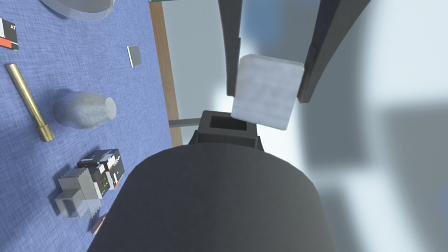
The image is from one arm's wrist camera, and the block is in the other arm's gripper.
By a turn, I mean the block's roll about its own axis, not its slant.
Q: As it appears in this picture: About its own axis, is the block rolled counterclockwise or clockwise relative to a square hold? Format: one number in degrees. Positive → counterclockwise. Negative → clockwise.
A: -16.0
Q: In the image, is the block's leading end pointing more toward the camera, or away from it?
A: away
